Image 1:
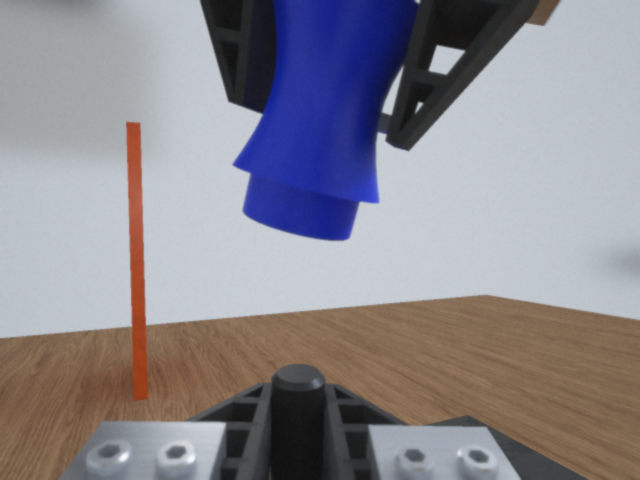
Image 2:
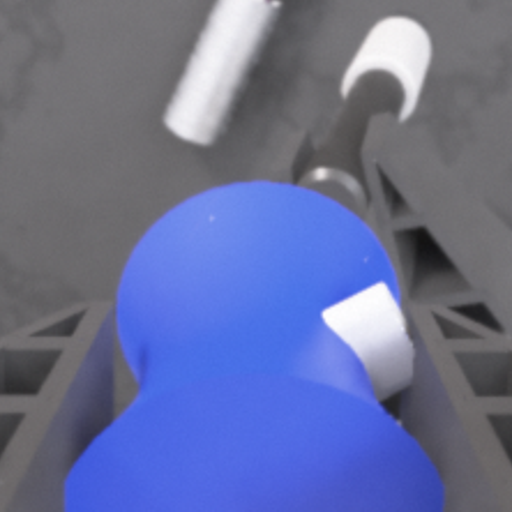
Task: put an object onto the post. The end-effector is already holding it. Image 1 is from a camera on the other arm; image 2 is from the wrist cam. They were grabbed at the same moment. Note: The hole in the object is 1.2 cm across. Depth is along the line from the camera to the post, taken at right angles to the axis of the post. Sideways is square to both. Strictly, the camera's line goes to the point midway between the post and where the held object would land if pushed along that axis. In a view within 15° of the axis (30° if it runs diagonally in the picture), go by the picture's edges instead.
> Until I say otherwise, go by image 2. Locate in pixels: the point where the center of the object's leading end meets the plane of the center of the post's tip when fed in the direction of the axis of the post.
(312, 176)
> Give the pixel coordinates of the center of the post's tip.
(328, 207)
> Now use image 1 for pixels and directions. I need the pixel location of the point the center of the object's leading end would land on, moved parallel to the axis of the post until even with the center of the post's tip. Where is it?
(294, 362)
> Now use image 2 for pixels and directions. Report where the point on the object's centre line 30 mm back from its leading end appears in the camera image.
(256, 448)
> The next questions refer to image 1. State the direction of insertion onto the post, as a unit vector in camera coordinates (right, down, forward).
[-0.03, 0.99, 0.15]
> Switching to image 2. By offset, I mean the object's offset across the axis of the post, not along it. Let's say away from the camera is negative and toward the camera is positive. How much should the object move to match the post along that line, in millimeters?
-3.2 mm
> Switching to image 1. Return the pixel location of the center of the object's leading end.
(296, 223)
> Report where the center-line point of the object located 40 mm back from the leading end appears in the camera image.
(348, 17)
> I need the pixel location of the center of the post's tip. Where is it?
(298, 372)
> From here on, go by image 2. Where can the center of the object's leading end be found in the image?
(260, 274)
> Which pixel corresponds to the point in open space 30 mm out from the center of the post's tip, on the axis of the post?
(281, 312)
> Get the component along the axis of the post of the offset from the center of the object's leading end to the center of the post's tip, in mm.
30.1 mm
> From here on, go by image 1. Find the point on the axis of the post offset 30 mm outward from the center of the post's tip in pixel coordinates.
(301, 227)
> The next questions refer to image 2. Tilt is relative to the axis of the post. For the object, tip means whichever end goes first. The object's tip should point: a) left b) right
b
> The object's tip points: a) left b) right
a
